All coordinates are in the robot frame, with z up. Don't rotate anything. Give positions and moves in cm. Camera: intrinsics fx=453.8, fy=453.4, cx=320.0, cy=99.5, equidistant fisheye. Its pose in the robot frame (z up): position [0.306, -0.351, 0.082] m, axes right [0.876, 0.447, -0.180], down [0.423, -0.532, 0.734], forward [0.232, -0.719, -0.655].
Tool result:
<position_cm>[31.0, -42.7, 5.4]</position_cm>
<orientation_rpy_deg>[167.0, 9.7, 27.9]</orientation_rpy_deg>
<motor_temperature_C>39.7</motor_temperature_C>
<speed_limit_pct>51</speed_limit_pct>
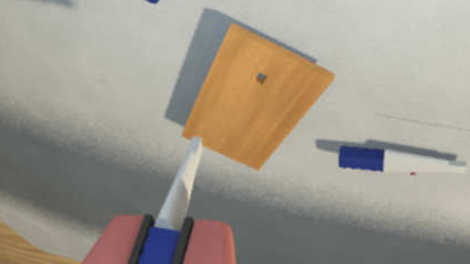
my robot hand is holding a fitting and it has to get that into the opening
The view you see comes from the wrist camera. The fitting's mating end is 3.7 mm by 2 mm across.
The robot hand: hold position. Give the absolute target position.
[31.0, -42.7, 5.4]
